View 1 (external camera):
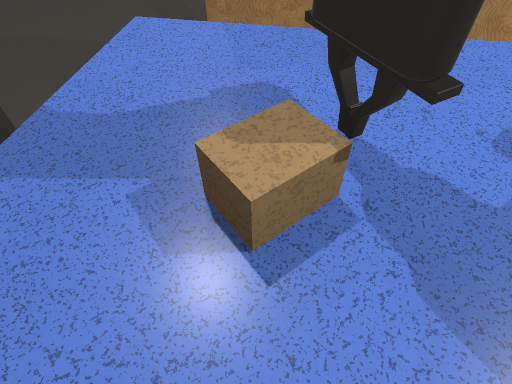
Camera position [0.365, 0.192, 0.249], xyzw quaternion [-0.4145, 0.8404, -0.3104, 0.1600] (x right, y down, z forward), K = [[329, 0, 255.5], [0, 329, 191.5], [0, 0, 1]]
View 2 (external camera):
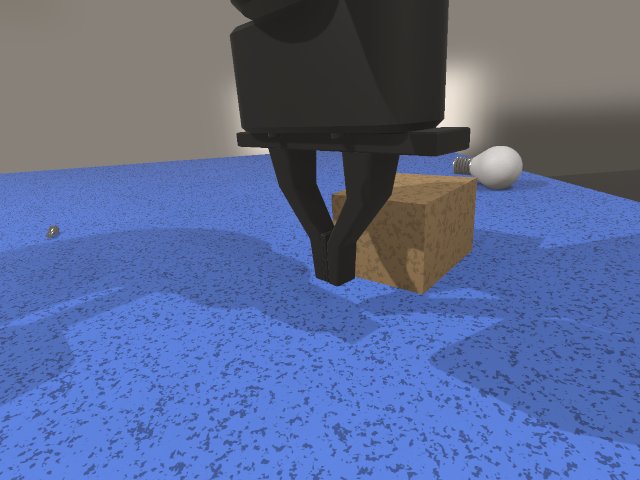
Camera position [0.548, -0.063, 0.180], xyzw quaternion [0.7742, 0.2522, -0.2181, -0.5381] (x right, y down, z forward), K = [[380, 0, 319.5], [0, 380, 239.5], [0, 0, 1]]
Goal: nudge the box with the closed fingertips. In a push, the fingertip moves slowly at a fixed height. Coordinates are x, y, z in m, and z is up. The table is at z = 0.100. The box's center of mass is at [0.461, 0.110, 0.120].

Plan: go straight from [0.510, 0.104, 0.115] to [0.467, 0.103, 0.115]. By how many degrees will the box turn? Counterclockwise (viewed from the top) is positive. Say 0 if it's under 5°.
-17
